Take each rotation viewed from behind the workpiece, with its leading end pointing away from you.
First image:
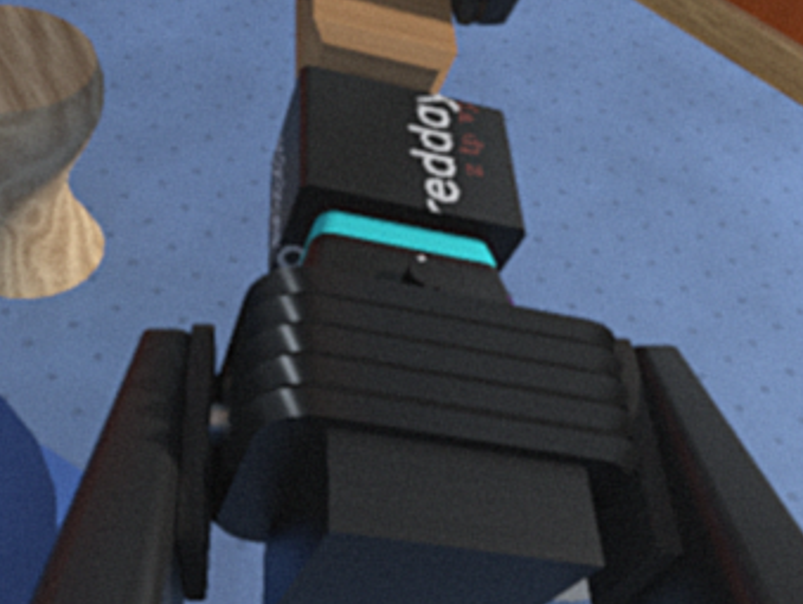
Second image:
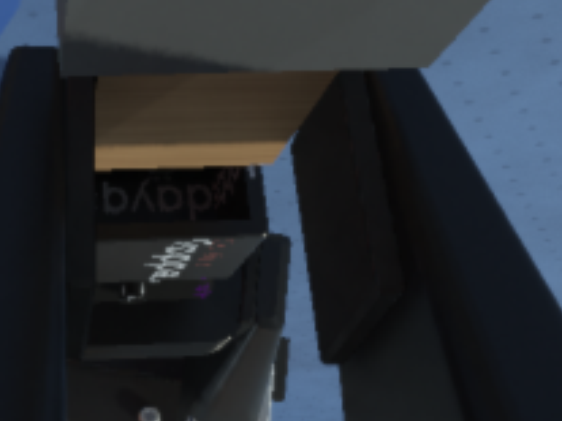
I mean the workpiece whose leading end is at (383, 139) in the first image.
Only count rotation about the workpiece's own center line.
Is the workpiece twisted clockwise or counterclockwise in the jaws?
clockwise

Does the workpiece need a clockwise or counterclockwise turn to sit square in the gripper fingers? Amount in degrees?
counterclockwise, 12 degrees
